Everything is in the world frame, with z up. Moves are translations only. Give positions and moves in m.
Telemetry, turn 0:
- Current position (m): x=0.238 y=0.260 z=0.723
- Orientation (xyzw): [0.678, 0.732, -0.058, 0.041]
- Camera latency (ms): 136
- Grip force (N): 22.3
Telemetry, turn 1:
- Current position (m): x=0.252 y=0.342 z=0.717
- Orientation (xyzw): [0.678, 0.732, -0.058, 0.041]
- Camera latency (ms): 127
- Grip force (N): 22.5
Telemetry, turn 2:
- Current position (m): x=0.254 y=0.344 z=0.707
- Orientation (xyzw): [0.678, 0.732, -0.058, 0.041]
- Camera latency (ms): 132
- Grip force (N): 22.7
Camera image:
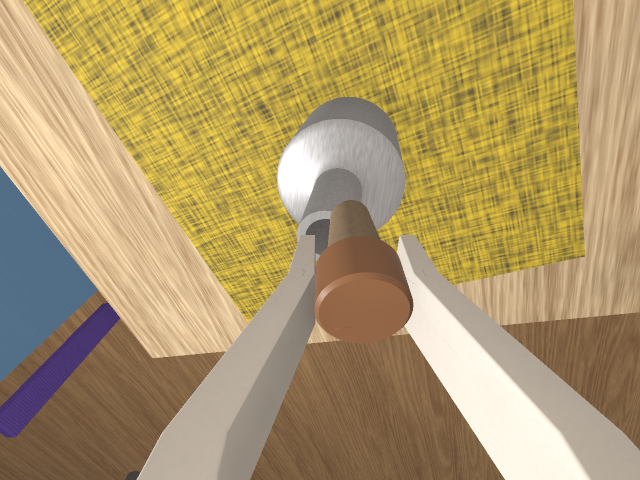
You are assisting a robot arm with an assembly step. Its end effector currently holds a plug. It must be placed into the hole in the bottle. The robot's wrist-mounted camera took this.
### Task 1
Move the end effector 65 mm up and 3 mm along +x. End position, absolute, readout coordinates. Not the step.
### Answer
x=0.257 y=0.344 z=0.772

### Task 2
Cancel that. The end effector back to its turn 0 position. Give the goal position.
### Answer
x=0.238 y=0.260 z=0.723

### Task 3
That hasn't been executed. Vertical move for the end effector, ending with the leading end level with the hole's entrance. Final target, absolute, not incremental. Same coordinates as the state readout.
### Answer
x=0.254 y=0.344 z=0.700
